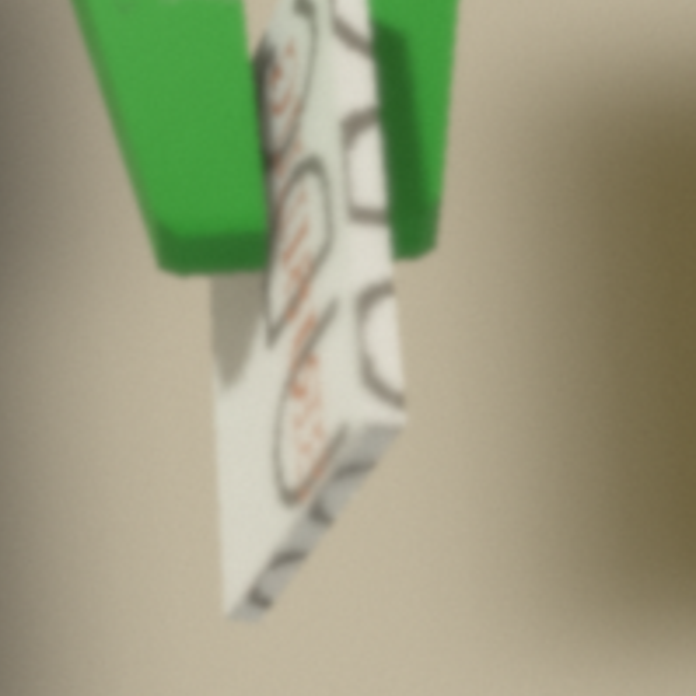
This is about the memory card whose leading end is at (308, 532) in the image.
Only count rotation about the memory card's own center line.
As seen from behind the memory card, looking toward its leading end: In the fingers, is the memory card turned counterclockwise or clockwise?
counterclockwise
